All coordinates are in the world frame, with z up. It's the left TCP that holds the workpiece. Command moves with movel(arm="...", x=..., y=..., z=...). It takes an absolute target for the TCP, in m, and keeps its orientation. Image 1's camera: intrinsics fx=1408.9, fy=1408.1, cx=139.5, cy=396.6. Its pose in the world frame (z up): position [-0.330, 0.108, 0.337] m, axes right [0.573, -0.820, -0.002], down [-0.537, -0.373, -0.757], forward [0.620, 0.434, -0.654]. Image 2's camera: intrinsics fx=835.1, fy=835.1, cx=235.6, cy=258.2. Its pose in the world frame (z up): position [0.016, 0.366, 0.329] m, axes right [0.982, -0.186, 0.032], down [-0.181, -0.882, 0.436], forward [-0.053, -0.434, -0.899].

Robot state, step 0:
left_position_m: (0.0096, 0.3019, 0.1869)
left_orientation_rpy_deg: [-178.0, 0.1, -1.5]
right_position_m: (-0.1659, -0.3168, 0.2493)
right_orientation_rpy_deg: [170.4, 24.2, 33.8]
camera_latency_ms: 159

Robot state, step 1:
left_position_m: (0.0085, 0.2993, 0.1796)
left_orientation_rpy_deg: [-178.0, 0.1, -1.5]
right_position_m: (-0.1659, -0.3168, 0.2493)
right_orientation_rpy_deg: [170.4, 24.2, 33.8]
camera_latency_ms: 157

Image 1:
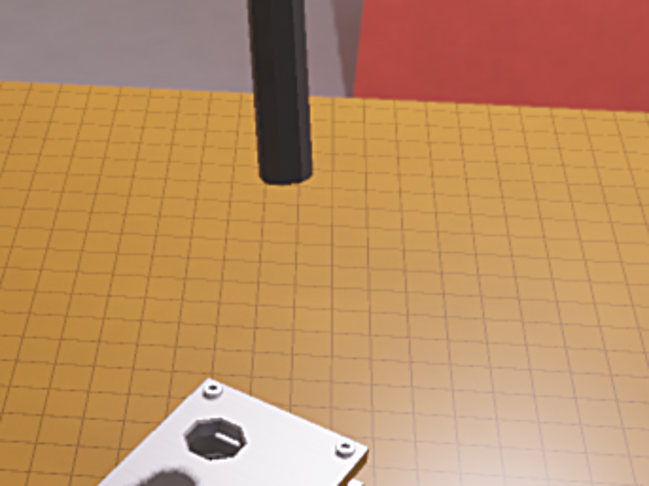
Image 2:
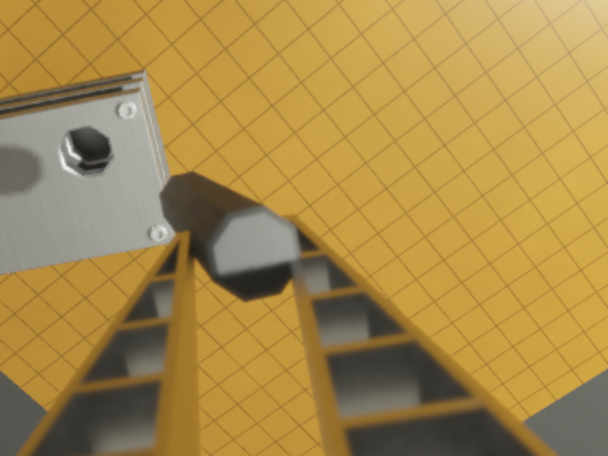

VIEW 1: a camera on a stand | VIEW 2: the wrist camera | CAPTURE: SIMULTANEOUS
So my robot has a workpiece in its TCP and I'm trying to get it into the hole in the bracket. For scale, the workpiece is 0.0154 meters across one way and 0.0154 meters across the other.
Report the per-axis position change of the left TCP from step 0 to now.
(-0.0011, -0.0026, -0.0073)
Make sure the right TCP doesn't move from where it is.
movel(arm="right", x=-0.1659, y=-0.3168, z=0.2493)
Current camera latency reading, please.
157 ms
